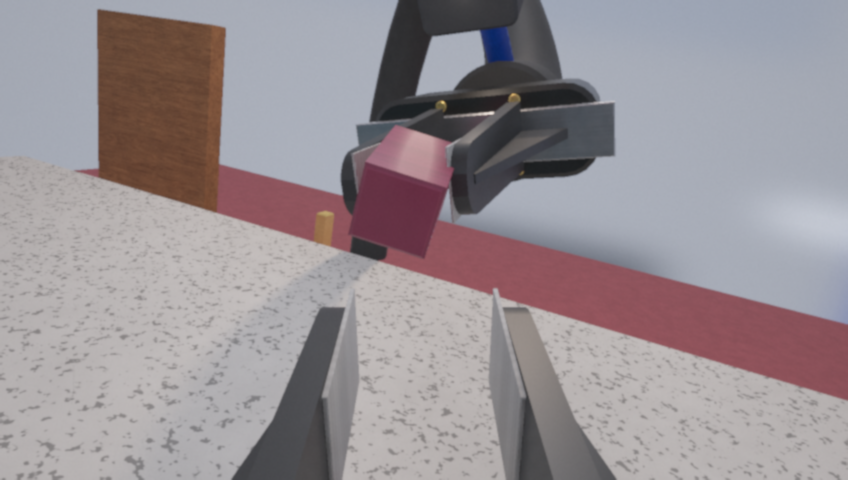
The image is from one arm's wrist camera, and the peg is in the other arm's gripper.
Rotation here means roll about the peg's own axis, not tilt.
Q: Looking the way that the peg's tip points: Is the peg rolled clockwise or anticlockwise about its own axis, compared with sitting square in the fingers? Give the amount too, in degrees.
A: Anticlockwise, 24 degrees
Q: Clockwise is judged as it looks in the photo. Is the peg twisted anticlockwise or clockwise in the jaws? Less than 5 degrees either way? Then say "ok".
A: Clockwise
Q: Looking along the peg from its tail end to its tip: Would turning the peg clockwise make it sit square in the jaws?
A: Yes
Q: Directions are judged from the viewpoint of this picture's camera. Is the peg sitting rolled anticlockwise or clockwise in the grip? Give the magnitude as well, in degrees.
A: Clockwise, 24 degrees
